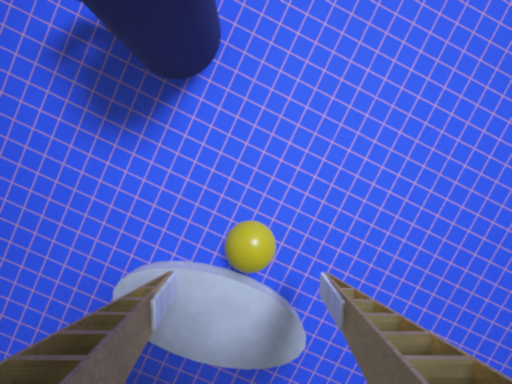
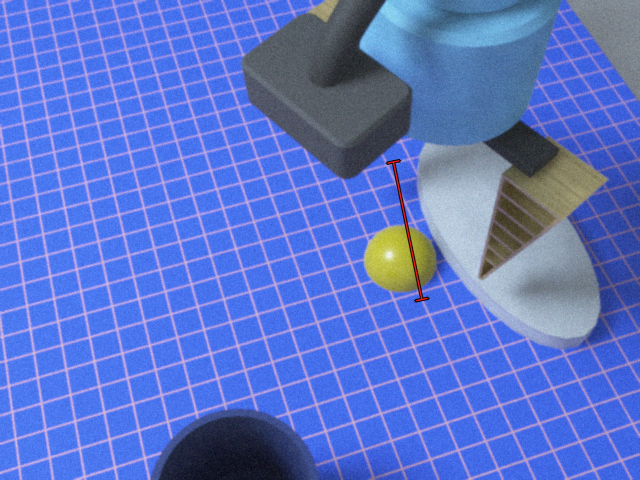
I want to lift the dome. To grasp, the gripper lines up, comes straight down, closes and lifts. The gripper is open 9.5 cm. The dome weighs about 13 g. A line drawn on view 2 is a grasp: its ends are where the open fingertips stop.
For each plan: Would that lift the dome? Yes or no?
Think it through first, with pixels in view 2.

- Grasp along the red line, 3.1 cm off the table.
Open fingertips: (393, 161) and (421, 299)
Way in: clear.
Between the pads: nothing. They close 1.0 cm short of it.
Answer: No
